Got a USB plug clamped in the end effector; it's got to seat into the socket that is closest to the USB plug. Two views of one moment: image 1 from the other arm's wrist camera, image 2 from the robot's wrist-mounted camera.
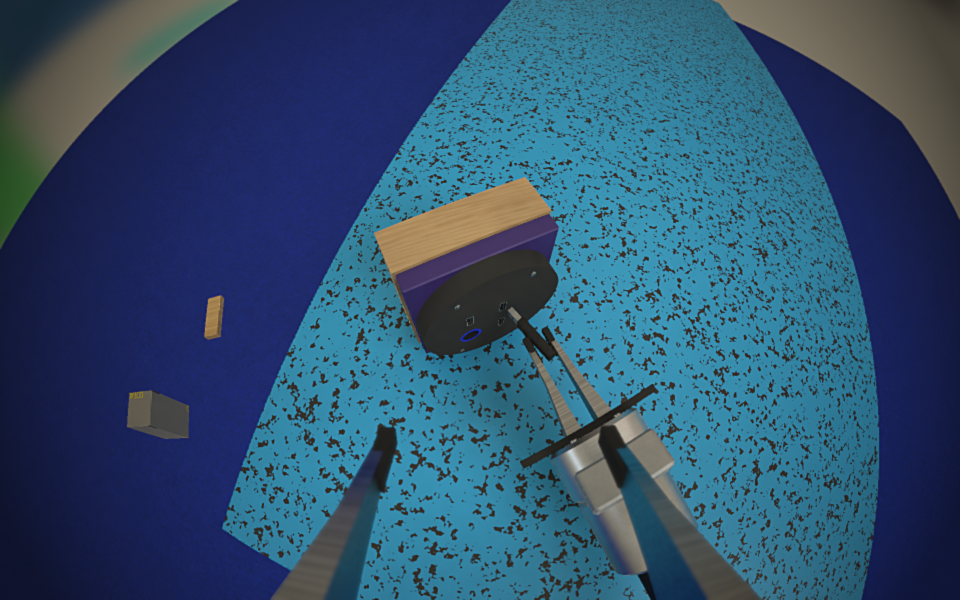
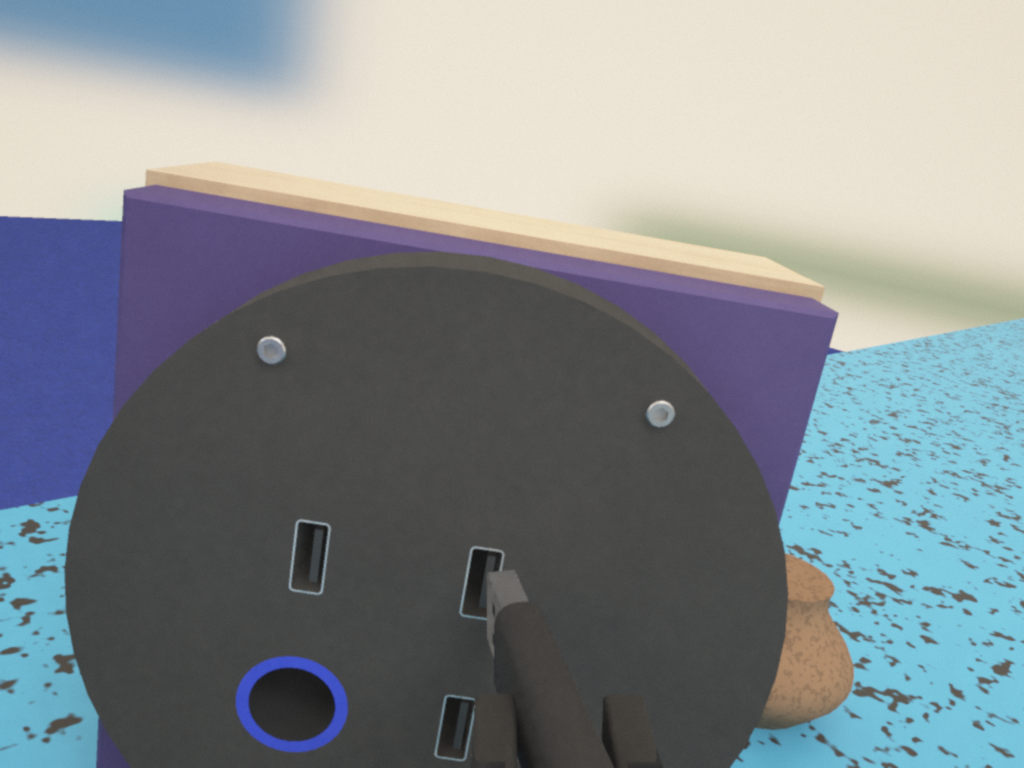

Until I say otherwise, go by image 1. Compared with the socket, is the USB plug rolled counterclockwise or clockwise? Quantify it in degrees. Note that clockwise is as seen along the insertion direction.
9 degrees counterclockwise
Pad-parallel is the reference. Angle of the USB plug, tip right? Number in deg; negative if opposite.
-12
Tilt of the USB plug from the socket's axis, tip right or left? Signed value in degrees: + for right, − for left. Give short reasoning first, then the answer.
Tip at (510, 311)
30 mm back along its center line: (535, 338)
If it were straight, that would be at (528, 343)
The difference has a component of 8.2 px right
At about 1.32 px/mm, that's 8.2 / 1.32 = 6.2 mm
Its tail end leans asin(6.2 / 30) = 12° that way, so its tip points left
So: -12
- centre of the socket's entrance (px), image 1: (502, 306)
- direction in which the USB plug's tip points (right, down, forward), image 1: [-0.62, -0.69, 0.37]
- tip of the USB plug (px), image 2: (500, 603)
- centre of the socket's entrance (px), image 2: (481, 583)
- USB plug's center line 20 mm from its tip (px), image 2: (530, 681)
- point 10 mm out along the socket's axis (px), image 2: (480, 615)
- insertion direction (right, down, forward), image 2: [-0.01, -0.28, 0.96]
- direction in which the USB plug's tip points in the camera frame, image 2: [-0.22, -0.30, 0.93]
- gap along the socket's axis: 6.2 mm
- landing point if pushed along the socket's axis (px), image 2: (500, 584)
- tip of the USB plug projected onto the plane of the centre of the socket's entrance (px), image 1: (506, 304)
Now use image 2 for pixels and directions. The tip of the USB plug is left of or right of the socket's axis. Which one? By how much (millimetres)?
3.2 mm right
